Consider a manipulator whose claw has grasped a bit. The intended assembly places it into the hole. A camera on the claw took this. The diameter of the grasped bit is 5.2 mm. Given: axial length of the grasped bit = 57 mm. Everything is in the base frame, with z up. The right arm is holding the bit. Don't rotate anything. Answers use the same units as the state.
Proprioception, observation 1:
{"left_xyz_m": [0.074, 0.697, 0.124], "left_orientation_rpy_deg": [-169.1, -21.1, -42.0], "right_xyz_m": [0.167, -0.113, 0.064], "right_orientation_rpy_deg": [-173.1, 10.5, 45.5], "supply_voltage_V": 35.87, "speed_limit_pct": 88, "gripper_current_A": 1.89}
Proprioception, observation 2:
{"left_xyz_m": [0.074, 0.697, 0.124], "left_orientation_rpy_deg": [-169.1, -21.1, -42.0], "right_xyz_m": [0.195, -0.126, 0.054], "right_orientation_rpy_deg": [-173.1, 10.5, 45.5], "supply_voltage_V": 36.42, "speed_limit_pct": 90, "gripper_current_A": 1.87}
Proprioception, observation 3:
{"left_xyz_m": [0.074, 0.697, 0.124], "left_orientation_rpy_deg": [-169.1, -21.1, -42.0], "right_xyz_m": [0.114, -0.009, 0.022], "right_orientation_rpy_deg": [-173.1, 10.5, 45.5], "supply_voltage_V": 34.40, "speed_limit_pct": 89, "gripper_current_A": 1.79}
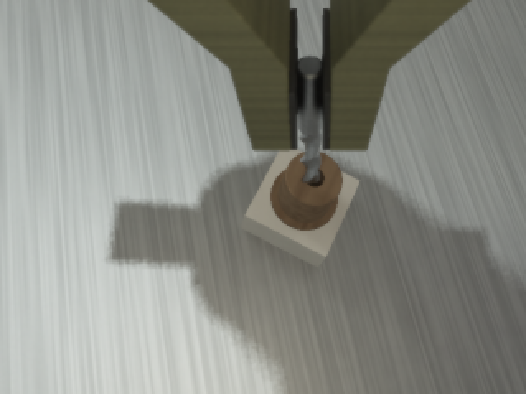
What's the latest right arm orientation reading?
[-173.1, 10.5, 45.5]
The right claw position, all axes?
[0.114, -0.009, 0.022]
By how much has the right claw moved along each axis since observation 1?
[-0.053, 0.104, -0.042]
